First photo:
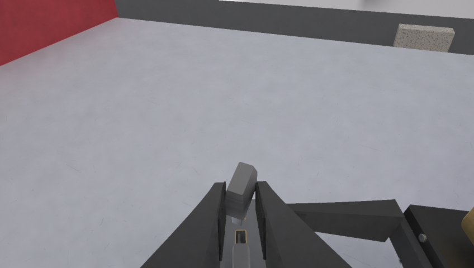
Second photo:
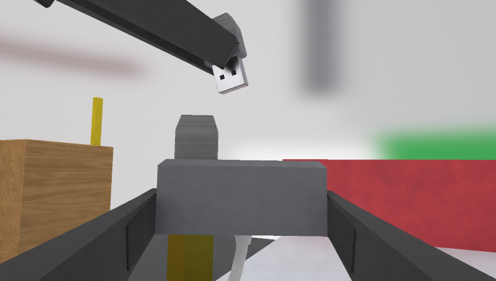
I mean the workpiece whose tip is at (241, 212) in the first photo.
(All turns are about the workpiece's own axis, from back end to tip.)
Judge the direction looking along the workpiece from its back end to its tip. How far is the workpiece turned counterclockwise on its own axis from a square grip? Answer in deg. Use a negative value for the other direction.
-22
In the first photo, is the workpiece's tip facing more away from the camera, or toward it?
Away
